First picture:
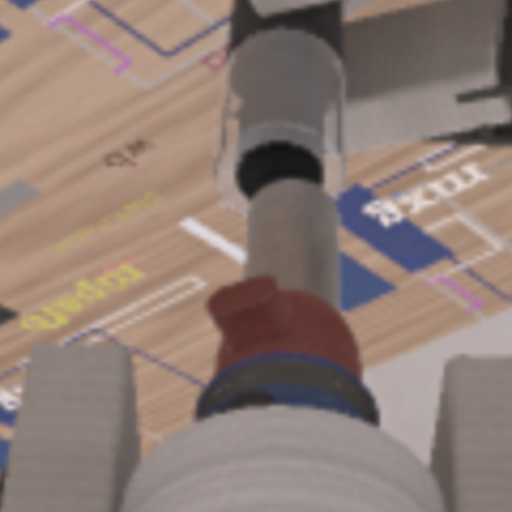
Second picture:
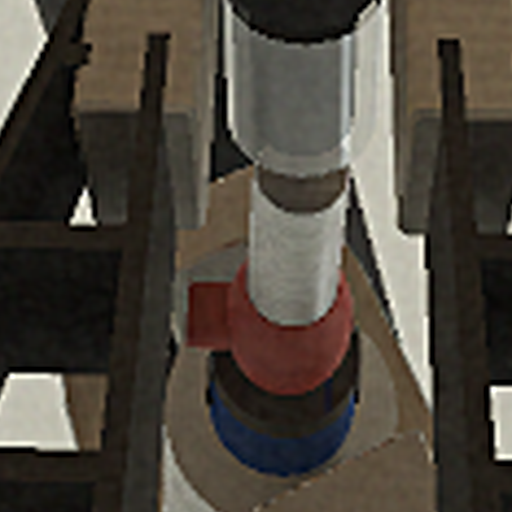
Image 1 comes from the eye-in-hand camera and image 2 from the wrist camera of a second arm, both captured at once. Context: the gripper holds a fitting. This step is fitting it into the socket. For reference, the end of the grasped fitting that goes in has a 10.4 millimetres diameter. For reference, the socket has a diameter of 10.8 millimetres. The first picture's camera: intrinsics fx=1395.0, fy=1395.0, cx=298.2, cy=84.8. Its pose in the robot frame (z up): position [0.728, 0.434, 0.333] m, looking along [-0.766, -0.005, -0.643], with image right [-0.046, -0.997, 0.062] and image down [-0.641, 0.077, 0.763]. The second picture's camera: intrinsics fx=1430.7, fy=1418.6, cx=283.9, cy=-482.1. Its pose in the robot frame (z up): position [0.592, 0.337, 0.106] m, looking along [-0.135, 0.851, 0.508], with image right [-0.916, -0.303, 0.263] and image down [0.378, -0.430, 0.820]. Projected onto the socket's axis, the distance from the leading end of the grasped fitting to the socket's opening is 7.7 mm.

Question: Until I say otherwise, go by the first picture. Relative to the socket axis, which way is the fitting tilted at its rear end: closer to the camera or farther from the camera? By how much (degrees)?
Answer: Closer, 3°
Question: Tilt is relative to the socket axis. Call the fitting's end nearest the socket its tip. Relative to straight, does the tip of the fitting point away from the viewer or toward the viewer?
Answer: away
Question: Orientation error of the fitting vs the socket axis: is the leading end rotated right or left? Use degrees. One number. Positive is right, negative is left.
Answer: 0
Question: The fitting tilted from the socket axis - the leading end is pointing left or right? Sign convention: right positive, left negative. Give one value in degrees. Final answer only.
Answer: 0
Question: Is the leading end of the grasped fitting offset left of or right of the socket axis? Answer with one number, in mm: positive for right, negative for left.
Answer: 2
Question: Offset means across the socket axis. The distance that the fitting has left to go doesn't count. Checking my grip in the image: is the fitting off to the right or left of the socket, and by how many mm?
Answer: Right, 2 mm
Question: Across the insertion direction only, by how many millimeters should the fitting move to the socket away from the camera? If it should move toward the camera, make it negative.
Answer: +1 mm
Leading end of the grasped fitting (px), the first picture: [293, 214]
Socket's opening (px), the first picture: [279, 176]
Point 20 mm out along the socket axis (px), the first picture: [274, 293]
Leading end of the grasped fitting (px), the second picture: [301, 172]
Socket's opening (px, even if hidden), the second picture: [302, 111]
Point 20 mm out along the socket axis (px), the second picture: [300, 225]
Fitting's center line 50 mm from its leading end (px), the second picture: [278, 430]
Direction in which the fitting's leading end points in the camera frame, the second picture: [0.05, -0.87, -0.49]
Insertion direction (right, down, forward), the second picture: [0.00, -0.86, -0.51]
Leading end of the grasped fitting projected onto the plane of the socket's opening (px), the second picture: [302, 127]
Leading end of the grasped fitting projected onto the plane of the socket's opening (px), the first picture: [294, 172]
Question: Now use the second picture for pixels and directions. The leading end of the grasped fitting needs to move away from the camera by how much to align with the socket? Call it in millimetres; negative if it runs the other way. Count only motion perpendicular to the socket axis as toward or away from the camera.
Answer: 2
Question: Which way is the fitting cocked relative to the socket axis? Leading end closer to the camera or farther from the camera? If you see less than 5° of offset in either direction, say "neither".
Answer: neither
